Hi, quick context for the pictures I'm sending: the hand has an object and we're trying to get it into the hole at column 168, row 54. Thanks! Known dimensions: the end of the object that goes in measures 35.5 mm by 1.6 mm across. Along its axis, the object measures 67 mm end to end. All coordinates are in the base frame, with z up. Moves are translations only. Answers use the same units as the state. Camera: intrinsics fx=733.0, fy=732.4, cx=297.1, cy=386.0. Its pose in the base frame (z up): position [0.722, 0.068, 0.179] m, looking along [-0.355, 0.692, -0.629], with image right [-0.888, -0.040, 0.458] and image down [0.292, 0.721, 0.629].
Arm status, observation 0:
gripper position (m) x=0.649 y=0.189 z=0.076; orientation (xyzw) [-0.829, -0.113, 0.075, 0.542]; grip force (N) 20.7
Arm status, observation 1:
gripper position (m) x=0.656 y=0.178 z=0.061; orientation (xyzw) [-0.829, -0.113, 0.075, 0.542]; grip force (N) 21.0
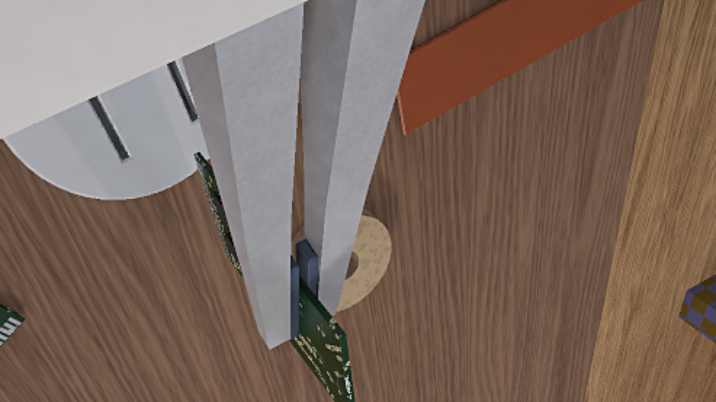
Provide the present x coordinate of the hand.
0.656 m
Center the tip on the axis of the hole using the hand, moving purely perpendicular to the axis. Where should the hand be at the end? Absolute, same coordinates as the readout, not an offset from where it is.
x=0.662 y=0.142 z=0.061
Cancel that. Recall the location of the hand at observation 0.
x=0.649 y=0.189 z=0.076
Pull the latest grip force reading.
21.0 N
